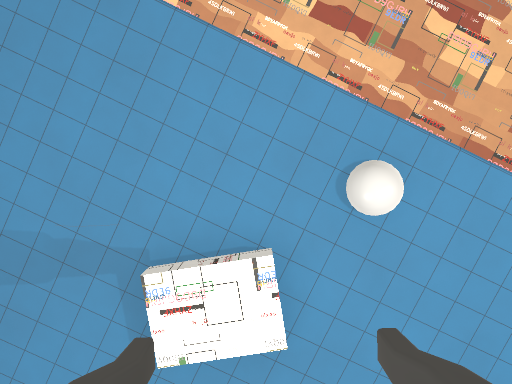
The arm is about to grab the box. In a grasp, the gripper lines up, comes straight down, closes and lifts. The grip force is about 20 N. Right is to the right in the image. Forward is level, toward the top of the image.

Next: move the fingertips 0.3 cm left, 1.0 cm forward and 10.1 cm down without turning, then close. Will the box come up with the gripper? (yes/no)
no

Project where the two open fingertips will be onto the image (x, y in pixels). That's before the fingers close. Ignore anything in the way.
[190, 265] and [326, 259]

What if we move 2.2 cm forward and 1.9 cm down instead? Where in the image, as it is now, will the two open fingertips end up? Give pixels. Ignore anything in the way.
[164, 290] and [365, 282]

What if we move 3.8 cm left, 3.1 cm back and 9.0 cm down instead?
[139, 326] and [278, 321]

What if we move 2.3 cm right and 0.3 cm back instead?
[206, 360] and [429, 352]

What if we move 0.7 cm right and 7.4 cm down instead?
[198, 292] and [349, 286]
